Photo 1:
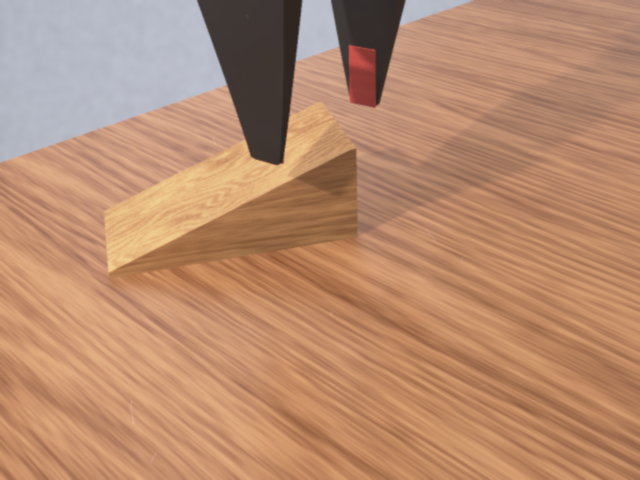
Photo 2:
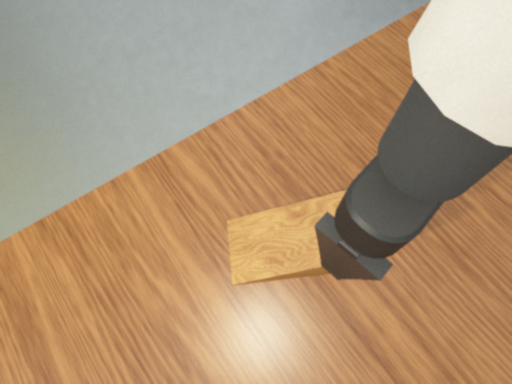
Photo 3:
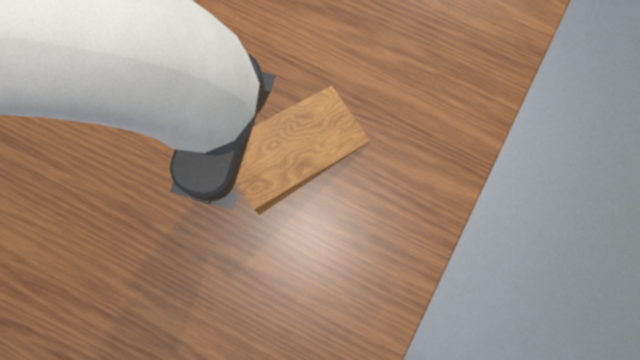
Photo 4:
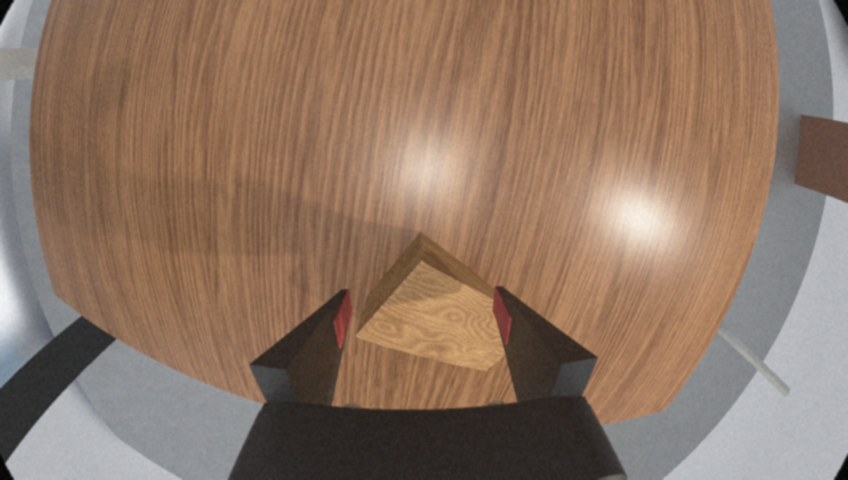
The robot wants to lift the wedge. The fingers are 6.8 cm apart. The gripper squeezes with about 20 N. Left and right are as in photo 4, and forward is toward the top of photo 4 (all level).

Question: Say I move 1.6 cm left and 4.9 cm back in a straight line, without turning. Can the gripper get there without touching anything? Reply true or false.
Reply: true
